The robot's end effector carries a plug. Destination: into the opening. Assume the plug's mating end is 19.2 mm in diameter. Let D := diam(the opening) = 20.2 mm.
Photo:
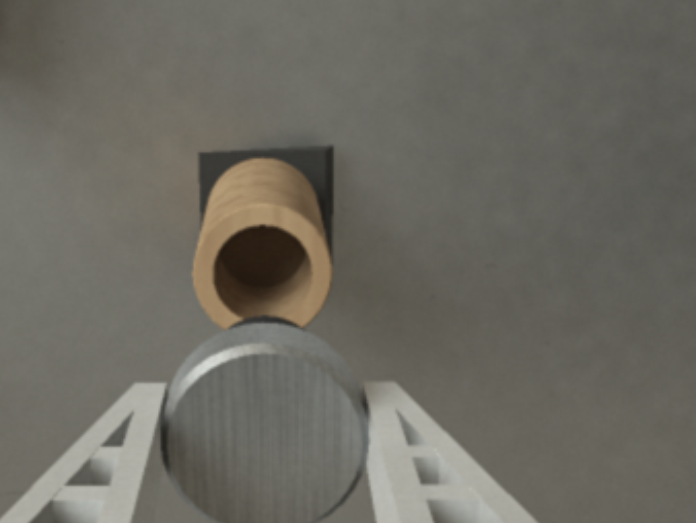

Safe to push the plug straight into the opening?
Yes. It's lined up and straight, so guide it straight in.
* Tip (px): (265, 371)
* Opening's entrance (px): (262, 274)
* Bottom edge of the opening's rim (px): (262, 322)
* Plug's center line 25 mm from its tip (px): (264, 434)
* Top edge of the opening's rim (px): (263, 224)
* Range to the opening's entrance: 22.6 cm
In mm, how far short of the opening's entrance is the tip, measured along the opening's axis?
Unclear when looking along the axis: roughly 47 to 71 mm. A look from the side would help.
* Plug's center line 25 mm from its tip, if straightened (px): (265, 434)
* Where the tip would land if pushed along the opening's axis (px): (264, 274)
